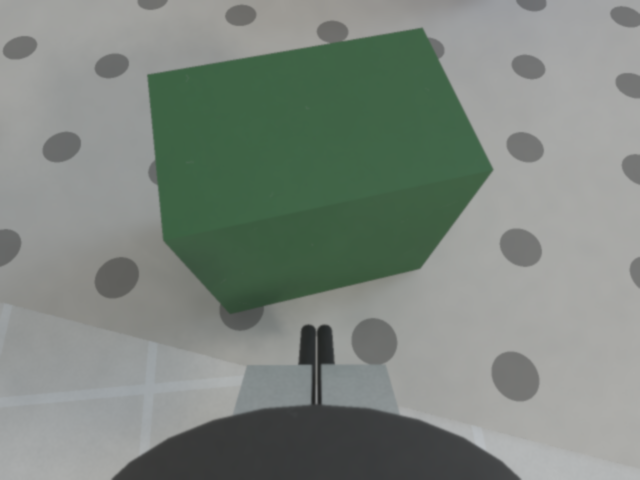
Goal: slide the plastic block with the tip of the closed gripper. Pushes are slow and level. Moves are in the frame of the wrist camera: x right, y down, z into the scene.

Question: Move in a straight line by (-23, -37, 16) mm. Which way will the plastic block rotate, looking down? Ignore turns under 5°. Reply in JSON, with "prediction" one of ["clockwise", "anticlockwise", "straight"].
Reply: {"prediction": "clockwise"}

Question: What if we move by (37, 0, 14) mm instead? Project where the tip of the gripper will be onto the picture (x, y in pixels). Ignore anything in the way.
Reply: (430, 335)

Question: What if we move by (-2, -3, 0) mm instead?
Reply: (309, 338)

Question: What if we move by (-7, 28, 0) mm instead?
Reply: (291, 443)

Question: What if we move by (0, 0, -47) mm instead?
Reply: (314, 424)
